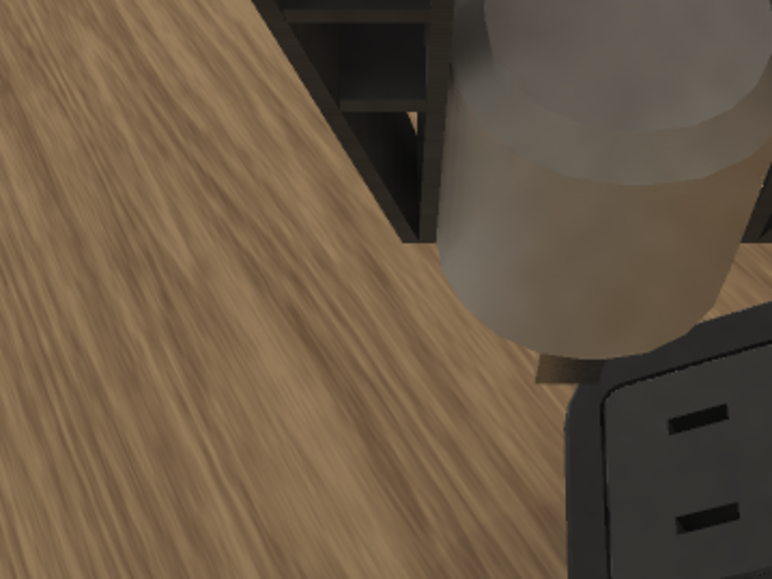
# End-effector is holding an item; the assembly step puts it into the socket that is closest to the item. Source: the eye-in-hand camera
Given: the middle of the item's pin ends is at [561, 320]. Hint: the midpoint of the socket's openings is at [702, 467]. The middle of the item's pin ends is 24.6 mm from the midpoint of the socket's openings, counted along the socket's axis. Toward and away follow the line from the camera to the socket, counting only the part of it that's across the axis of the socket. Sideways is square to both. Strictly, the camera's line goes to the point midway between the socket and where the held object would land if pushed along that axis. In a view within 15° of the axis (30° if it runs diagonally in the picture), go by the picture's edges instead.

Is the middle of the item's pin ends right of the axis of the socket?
No
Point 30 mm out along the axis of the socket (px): [582, 302]
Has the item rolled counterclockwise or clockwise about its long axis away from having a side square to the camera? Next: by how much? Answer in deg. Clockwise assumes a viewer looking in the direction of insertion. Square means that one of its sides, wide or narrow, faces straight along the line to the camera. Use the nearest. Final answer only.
Counterclockwise, 14°
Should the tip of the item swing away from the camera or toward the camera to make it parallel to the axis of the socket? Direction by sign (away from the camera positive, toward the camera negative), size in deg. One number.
-27
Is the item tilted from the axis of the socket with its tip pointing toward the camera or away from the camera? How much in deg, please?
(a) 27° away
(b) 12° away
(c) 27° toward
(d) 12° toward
a
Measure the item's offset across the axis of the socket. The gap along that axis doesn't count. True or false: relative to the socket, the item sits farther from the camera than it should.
True
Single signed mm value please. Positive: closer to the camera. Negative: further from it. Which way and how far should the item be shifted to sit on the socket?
5
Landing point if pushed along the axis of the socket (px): [659, 451]
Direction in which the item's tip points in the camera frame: [0.00, 0.53, 0.85]
